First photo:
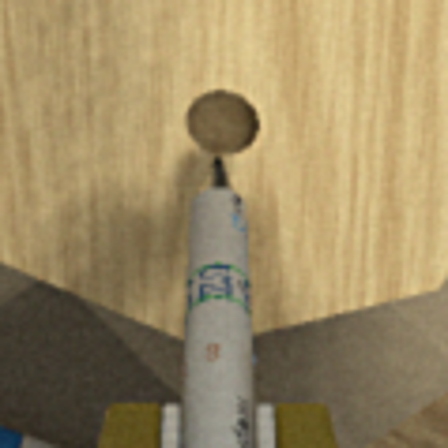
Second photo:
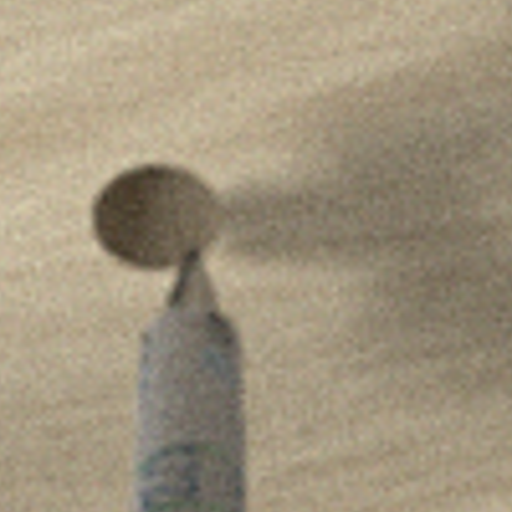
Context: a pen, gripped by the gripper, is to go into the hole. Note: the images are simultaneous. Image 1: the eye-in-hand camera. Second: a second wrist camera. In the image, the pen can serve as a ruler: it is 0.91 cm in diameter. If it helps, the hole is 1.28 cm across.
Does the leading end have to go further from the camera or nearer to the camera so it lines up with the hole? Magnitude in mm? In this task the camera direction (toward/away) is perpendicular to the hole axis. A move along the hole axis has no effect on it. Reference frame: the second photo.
further, 1 mm
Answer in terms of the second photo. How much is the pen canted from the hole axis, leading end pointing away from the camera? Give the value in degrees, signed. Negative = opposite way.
6.9
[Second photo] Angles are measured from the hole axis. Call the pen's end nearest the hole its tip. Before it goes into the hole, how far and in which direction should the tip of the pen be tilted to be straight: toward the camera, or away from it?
6.9° toward the camera
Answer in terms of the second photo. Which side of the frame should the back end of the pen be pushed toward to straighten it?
Right
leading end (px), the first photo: (218, 159)
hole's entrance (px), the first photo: (222, 123)
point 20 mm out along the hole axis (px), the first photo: (207, 179)
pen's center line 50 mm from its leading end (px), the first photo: (218, 334)
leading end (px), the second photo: (193, 250)
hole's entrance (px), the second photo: (156, 218)
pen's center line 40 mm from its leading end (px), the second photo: (188, 495)
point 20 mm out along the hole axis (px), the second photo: (159, 346)
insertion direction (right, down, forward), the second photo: [-0.03, -0.57, 0.82]
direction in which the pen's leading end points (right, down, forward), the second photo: [0.00, -0.46, 0.89]
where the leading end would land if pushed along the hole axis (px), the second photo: (191, 209)
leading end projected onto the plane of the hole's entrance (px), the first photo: (223, 140)
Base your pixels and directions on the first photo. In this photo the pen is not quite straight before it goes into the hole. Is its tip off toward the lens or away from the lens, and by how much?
Away from the lens, 1.8°
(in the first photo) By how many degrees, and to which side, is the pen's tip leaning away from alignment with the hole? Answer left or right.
6.9 degrees, left
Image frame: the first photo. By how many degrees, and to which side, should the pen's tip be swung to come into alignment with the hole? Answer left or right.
6.9 degrees, right
